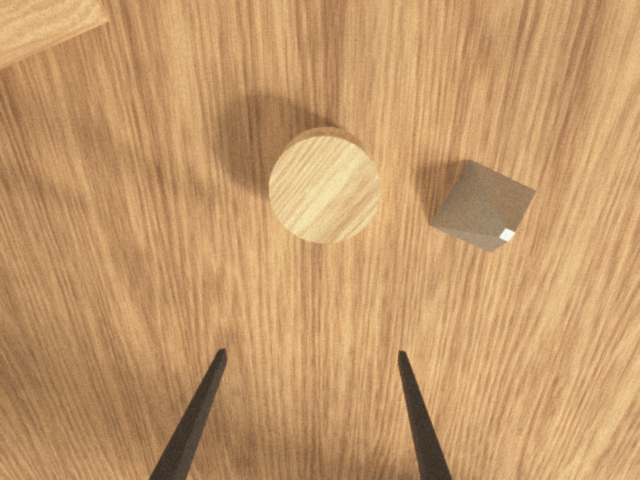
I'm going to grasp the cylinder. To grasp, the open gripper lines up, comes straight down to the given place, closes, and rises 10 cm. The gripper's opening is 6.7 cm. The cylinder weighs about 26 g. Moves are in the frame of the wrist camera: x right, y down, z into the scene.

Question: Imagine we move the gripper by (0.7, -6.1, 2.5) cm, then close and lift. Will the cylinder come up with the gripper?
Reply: Yes.

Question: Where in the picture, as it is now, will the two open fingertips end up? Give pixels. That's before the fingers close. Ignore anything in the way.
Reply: (254, 205) and (400, 204)

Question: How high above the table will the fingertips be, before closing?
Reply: 1.6 cm

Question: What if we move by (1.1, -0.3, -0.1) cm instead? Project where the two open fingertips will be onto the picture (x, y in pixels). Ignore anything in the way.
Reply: (254, 345) and (427, 347)

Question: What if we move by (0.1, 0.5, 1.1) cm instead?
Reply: (235, 358) and (394, 360)

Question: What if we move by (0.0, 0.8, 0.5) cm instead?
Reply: (229, 369) and (395, 371)

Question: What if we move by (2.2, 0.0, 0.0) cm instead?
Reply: (283, 354) and (455, 355)

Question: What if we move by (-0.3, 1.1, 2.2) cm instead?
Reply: (231, 363) and (380, 365)

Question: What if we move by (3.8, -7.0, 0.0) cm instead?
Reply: (323, 176) and (496, 174)

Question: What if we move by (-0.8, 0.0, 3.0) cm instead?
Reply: (225, 334) and (366, 335)
